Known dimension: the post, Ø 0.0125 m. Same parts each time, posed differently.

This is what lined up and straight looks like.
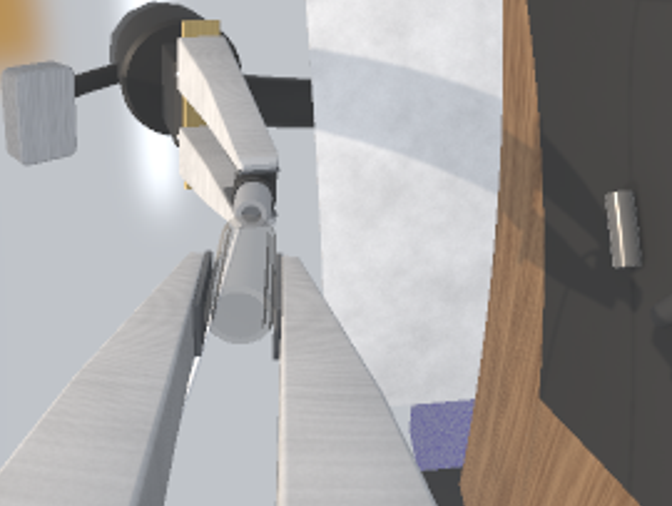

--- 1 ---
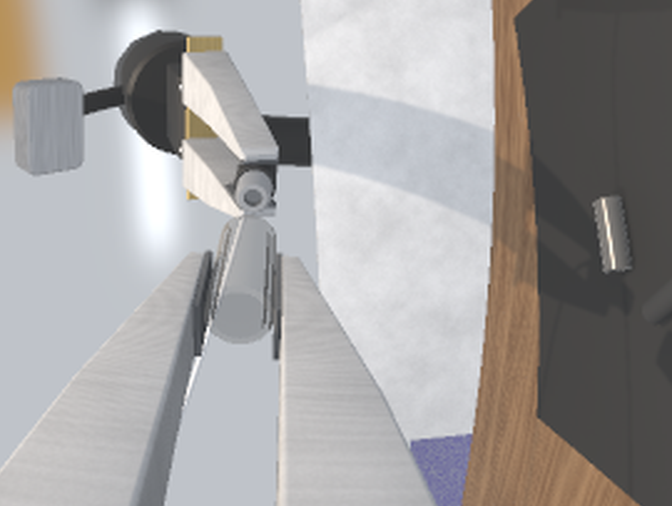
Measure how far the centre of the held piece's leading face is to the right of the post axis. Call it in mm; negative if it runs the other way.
0.5
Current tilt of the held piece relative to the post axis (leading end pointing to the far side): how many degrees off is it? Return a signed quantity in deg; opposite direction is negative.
-5
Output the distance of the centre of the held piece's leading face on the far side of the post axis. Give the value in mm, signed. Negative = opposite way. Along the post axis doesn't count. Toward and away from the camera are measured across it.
3.1
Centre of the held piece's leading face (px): (248, 239)
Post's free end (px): (253, 198)
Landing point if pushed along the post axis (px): (253, 206)
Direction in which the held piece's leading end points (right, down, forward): [0.06, -0.43, 0.90]

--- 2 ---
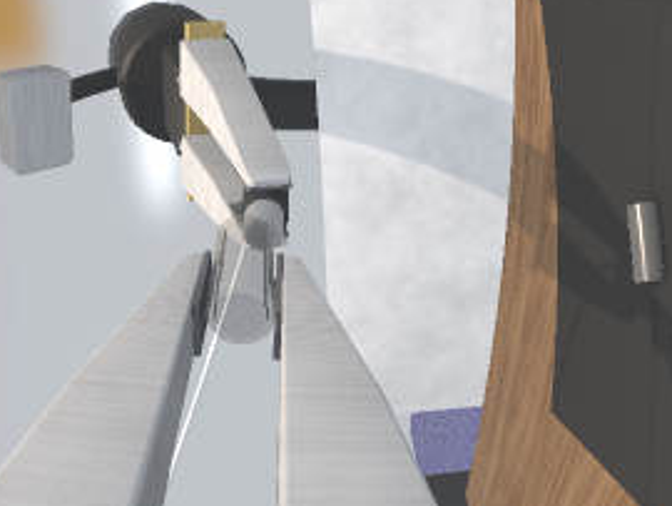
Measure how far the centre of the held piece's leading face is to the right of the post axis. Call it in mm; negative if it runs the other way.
-5.2
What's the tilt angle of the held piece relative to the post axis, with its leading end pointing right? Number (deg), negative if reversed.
-2
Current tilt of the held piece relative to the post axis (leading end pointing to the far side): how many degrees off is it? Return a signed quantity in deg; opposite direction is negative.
0
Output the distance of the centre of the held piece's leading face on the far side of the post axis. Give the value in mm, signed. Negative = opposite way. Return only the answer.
1.5
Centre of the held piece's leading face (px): (244, 239)
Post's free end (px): (262, 236)
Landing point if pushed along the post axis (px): (244, 238)
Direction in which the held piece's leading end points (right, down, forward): [0.02, -0.44, 0.90]

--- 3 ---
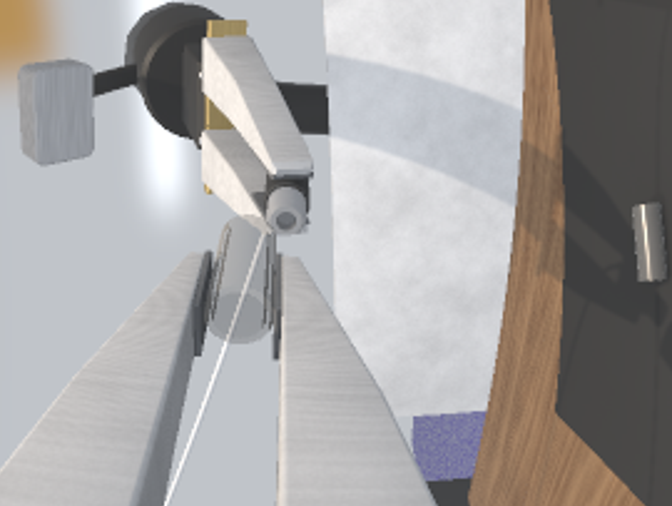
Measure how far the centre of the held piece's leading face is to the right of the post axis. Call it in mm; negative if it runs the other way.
-10.7
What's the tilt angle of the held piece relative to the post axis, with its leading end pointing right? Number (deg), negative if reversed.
-1
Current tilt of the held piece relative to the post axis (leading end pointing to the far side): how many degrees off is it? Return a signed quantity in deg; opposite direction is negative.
-1
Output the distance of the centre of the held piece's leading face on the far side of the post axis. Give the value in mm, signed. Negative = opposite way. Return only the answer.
2.7
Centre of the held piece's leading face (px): (248, 239)
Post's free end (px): (286, 221)
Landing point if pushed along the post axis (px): (250, 225)
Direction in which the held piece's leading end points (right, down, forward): [0.06, -0.43, 0.90]

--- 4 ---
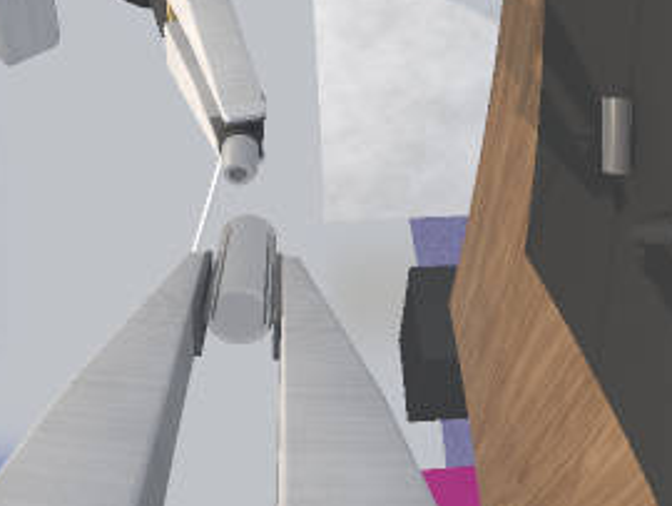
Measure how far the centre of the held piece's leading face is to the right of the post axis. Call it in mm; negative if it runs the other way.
4.5
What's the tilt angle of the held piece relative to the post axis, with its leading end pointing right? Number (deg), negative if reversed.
2
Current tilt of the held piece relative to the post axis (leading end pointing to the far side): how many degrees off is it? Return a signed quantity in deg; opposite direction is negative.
21
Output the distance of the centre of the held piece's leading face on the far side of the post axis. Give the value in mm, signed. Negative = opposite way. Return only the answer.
0.1
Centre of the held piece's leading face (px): (248, 239)
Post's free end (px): (238, 174)
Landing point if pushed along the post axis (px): (252, 175)
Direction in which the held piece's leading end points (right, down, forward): [0.06, -0.43, 0.90]

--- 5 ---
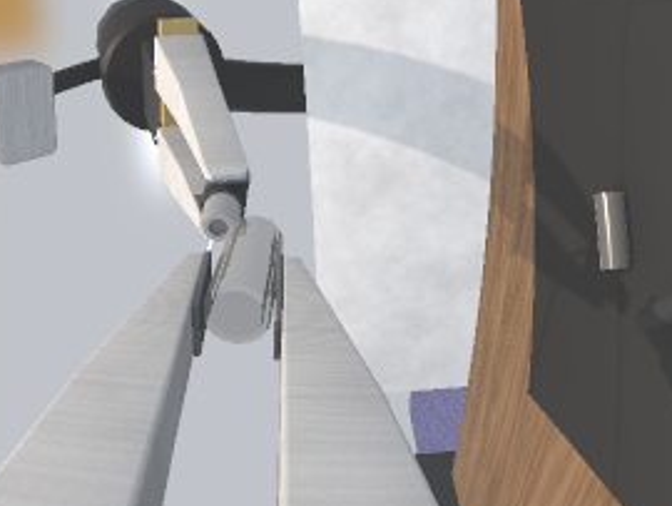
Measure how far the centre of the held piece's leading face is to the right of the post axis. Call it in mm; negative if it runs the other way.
11.6
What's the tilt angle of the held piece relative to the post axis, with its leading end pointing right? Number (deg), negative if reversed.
4
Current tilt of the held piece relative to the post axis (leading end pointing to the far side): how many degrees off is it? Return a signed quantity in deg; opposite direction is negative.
2
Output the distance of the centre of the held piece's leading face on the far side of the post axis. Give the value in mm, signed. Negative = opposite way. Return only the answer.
-4.3
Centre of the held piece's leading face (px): (254, 241)
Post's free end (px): (218, 227)
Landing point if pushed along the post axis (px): (256, 221)
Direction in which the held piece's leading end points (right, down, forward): [0.12, -0.42, 0.90]

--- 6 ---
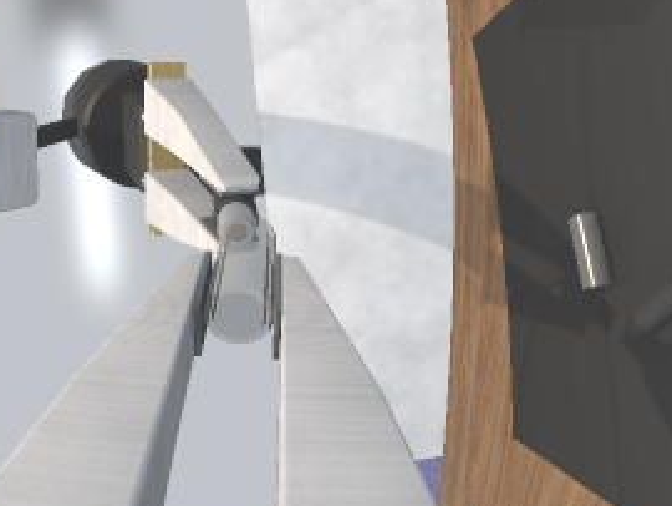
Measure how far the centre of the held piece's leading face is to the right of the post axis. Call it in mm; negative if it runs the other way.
3.0
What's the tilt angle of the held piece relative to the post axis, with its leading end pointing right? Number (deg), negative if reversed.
7
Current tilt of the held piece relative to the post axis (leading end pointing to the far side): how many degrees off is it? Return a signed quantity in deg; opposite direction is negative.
-7
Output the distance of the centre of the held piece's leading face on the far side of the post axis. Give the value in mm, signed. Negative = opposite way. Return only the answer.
-1.3
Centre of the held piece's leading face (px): (248, 239)
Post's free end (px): (237, 232)
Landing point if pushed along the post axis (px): (246, 227)
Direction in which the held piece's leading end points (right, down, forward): [0.06, -0.43, 0.90]

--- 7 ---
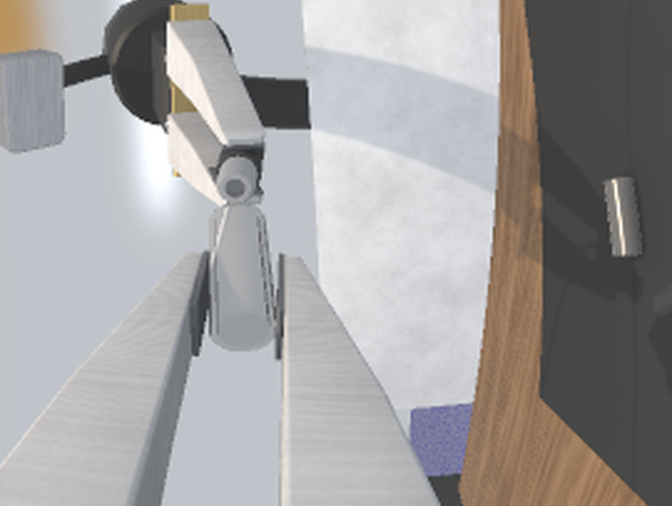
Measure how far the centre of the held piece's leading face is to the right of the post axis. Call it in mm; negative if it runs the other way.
2.6
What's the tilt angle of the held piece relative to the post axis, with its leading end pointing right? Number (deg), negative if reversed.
-9
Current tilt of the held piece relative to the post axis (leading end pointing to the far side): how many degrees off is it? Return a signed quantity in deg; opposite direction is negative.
-14
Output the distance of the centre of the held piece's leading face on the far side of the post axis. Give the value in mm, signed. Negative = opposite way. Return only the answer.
4.5
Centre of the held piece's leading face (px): (237, 224)
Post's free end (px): (235, 188)
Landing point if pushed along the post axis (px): (240, 203)
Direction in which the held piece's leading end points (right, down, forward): [-0.05, -0.65, 0.76]
